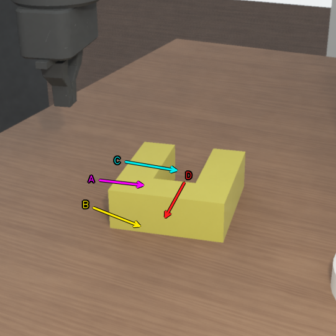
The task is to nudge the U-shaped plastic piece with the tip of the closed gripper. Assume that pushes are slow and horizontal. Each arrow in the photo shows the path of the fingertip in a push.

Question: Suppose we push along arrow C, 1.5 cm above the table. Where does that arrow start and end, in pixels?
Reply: From [125, 161] to [176, 170]

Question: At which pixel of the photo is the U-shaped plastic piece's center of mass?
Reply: [179, 190]

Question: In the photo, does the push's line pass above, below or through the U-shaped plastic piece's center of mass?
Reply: Above it

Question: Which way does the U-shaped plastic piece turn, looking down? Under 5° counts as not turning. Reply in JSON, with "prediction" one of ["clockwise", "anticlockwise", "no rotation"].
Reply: {"prediction": "clockwise"}
